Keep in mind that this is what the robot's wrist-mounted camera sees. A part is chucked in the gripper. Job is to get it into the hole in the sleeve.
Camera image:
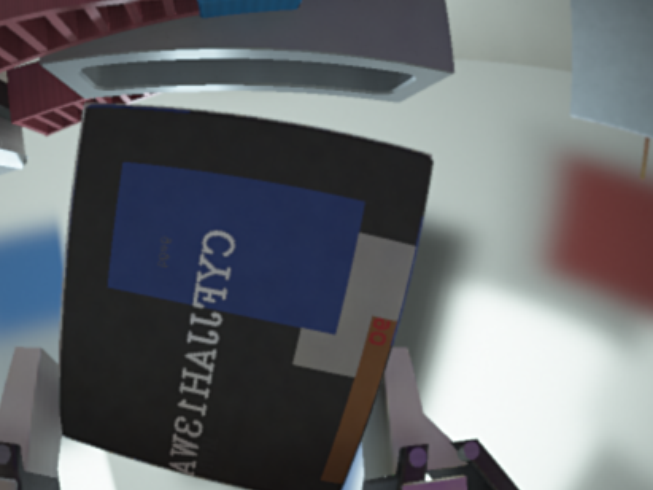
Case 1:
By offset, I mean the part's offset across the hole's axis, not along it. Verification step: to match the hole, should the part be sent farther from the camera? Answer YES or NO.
YES

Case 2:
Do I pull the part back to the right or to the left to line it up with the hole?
left

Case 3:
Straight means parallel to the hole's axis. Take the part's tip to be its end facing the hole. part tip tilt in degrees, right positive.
9.6
